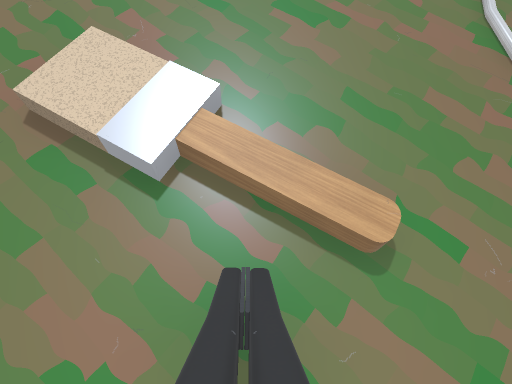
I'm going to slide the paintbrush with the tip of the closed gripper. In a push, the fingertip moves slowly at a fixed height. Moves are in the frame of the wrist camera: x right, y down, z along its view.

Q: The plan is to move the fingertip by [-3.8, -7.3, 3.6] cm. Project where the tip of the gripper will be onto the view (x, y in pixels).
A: [160, 93]

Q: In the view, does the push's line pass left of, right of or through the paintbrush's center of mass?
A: Through it

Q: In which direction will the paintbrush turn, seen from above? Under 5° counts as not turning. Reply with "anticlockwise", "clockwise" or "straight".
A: straight

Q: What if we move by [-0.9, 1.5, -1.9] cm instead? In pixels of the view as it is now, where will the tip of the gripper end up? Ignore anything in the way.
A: [208, 359]
